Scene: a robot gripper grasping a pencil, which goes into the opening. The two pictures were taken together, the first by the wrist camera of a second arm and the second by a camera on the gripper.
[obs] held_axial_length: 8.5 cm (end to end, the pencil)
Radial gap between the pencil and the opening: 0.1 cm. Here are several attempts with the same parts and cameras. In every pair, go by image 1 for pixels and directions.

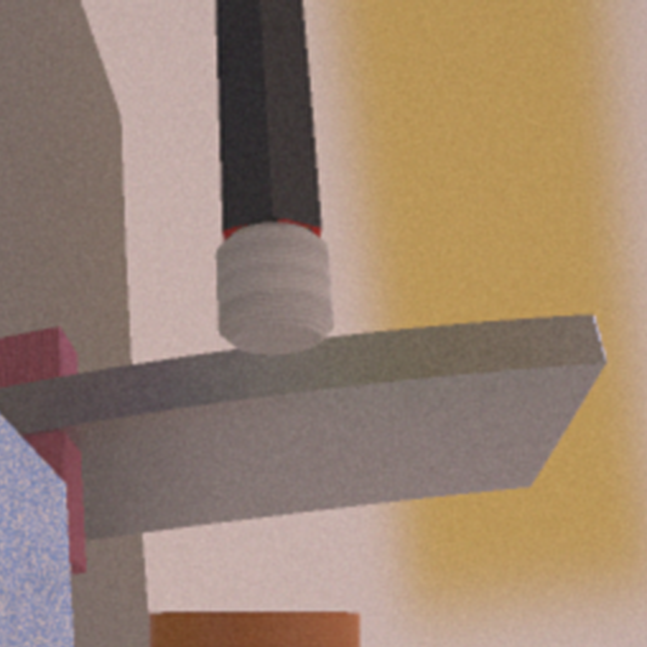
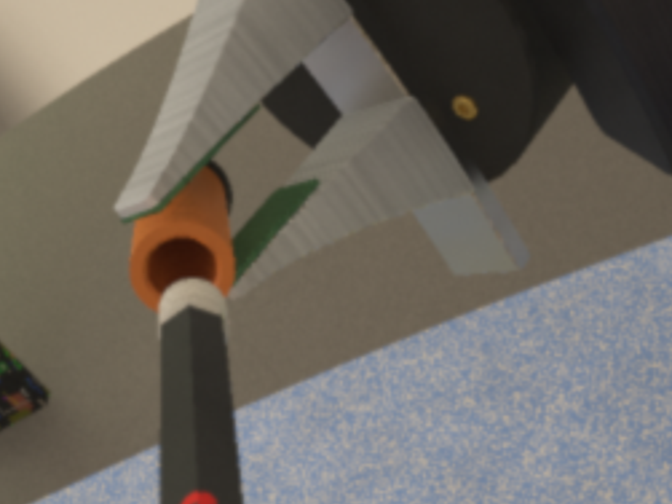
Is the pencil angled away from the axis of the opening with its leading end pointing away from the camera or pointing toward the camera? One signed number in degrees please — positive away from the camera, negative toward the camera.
-1

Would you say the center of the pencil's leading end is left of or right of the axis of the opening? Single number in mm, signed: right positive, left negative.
2

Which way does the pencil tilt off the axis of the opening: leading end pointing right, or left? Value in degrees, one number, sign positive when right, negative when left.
2

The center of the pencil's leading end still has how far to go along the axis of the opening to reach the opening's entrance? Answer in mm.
21 mm

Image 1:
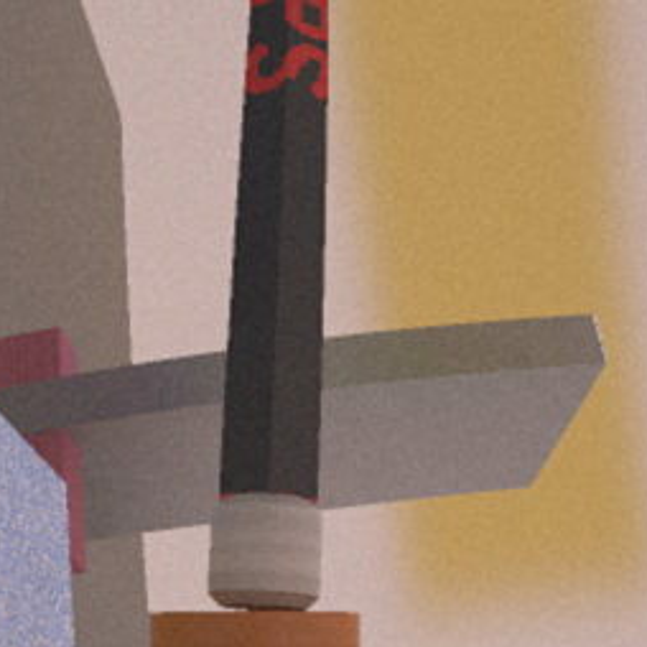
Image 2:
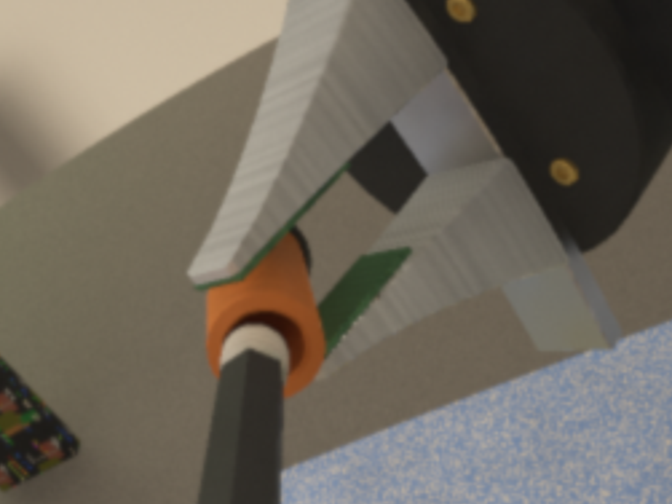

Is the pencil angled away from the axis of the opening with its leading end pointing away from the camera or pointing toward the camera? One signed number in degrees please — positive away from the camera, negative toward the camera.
-3

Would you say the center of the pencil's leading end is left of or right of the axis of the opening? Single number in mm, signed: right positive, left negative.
1

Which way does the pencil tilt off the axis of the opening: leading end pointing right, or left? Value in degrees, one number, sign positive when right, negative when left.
-3

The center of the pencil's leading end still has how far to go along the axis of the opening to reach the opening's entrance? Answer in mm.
0 mm

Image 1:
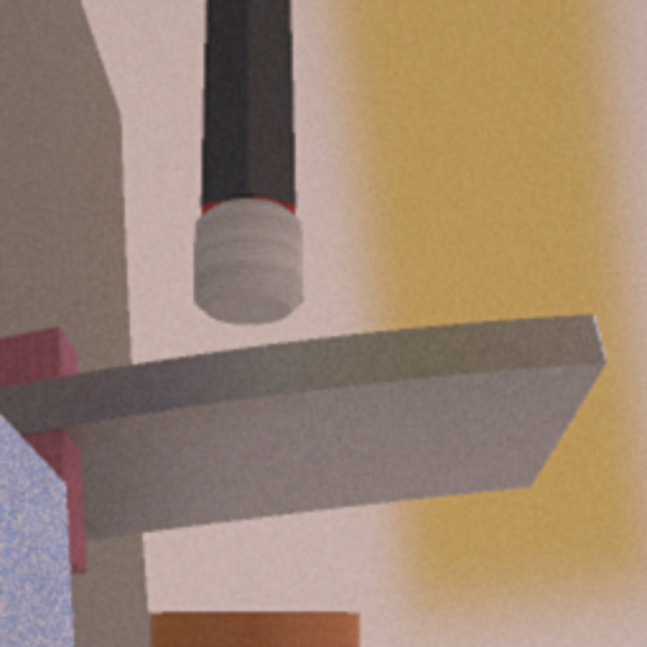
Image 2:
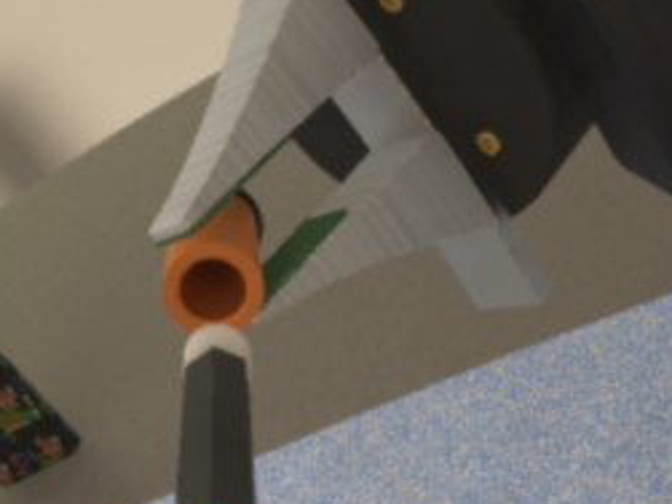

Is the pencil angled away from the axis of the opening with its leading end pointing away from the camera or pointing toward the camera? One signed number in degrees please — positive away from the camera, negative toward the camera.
0

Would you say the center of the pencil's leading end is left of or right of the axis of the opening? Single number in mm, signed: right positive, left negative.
0

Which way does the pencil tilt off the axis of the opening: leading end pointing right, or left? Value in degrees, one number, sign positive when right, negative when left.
0

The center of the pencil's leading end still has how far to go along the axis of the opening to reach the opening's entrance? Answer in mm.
24 mm

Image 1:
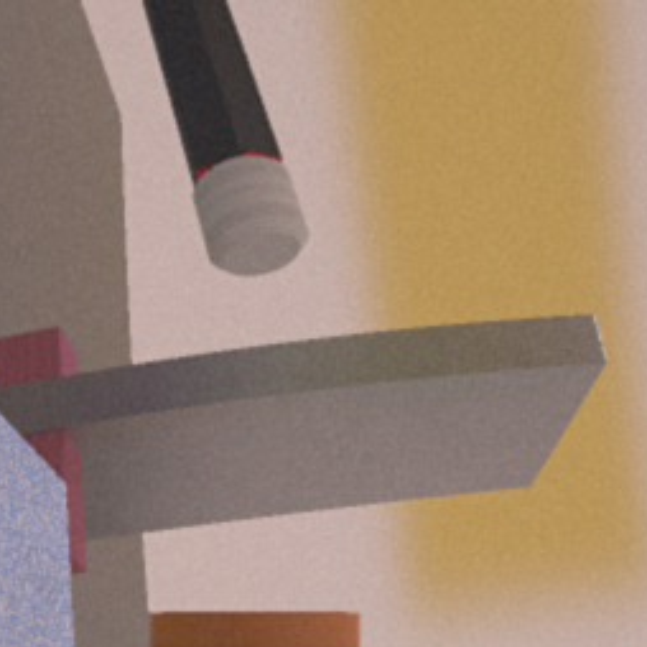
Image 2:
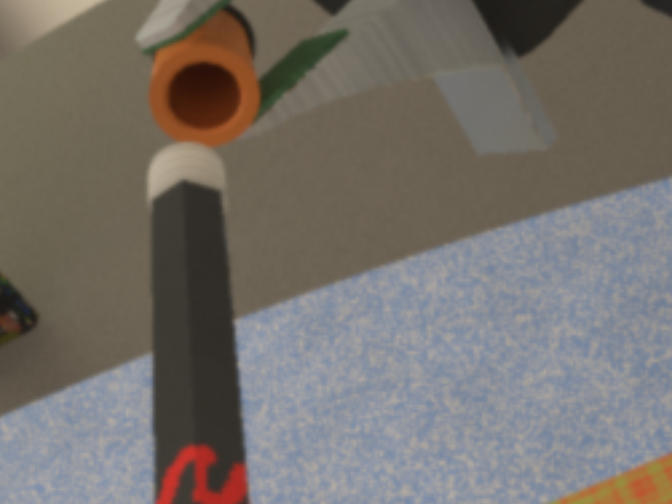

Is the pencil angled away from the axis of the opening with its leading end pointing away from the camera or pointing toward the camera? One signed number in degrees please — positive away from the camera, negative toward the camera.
-7

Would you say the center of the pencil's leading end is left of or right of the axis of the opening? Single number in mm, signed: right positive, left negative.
1

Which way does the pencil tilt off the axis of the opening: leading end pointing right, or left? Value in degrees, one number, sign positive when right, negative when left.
14

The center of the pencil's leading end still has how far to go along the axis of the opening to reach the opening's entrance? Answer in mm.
31 mm

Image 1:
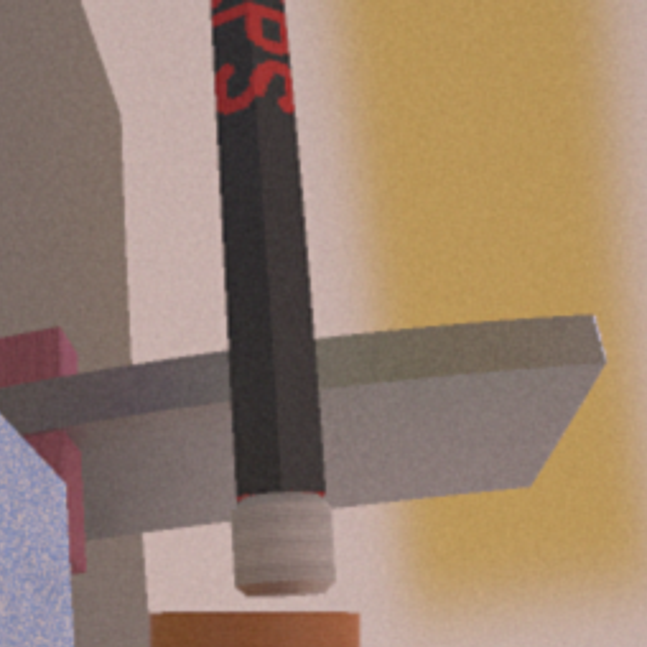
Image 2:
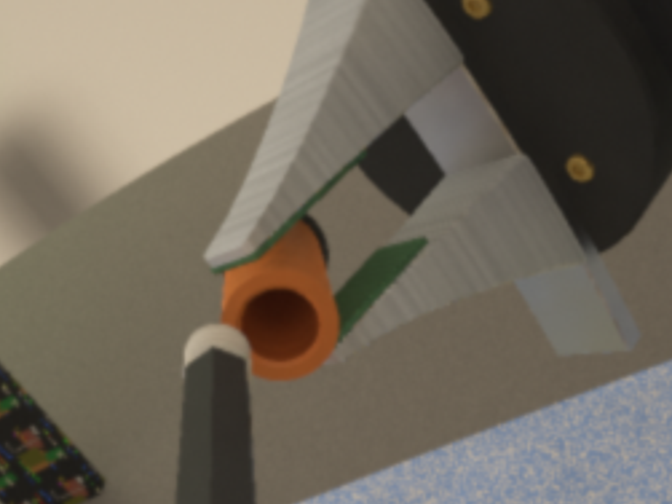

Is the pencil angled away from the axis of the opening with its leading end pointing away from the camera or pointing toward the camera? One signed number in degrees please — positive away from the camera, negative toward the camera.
0

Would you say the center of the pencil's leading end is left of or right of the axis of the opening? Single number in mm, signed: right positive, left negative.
3

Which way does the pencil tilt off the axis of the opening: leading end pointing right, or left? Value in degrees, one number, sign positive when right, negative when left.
3

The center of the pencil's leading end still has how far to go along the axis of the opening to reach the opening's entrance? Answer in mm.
2 mm

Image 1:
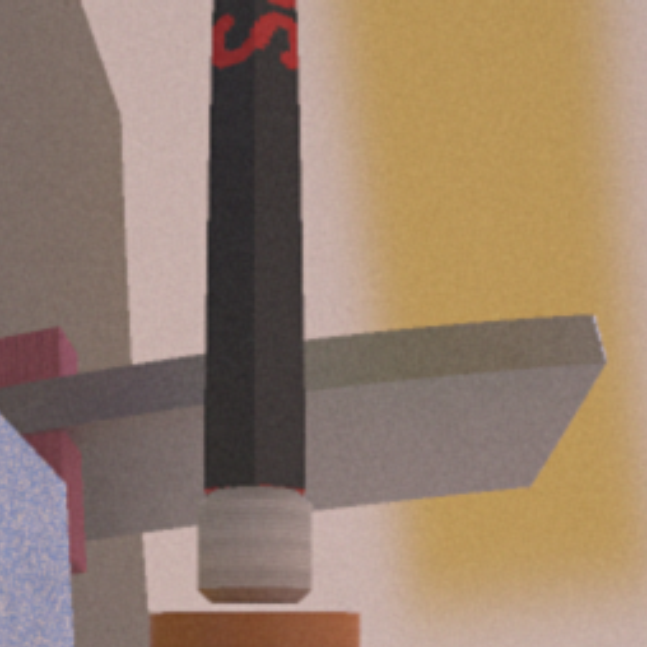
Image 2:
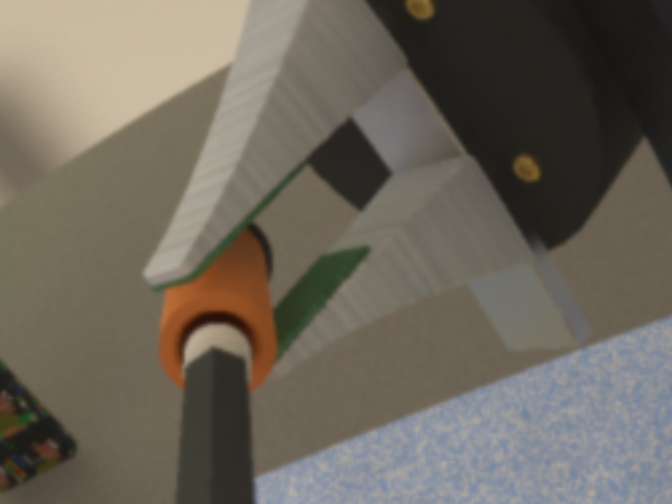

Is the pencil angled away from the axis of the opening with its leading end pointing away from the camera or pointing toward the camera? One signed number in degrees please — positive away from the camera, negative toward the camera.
0

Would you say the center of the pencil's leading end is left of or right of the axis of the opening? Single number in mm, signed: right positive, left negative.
0

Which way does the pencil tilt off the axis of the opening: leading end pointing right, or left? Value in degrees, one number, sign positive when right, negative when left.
0

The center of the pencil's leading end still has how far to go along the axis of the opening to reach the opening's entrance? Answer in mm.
1 mm
